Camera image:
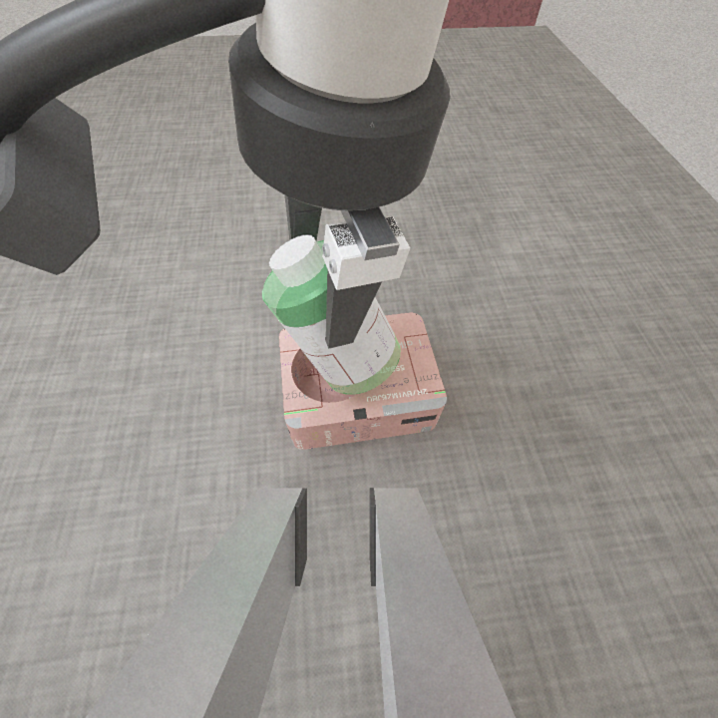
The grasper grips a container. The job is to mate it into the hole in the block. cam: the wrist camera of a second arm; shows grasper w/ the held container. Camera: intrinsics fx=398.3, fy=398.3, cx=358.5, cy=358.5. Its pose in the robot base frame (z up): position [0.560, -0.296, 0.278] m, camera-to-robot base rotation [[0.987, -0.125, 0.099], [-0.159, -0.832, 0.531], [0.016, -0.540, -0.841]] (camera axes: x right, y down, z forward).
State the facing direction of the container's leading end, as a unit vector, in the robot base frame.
[0.39, -0.23, -0.89]

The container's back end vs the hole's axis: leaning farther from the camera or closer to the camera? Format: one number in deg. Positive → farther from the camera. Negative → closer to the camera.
+11

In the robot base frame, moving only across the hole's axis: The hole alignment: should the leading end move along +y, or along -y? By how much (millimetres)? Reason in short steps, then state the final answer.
Move right ≈ -22.3 mm, along [0.99, -0.13, 0.00]
Move farther from the camera ≈ 4.5 mm, along [0.13, 0.99, 0.00]
y: -22.3 × -0.13 + 4.5 × 0.99 = 7.4 mm
So: +y, 7.4 mm

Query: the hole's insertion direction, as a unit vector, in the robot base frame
[0.00, 0.00, -1.00]

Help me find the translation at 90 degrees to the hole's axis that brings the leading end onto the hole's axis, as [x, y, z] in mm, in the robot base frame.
[-21.6, 7.3, 0.0]

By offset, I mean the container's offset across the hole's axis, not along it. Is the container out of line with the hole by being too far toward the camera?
Yes

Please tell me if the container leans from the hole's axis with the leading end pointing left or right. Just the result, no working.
Right

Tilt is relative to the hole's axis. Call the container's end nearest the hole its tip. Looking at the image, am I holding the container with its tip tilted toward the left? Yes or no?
No

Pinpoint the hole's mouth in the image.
[331, 367]

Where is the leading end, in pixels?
[363, 362]

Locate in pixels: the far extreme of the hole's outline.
[331, 335]

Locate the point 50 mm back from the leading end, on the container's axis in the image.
[329, 310]

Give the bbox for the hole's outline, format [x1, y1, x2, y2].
[291, 335, 370, 402]

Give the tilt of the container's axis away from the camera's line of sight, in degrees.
48°

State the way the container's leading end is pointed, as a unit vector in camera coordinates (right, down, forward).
[0.41, 0.63, 0.66]

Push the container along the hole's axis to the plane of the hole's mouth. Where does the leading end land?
[363, 371]
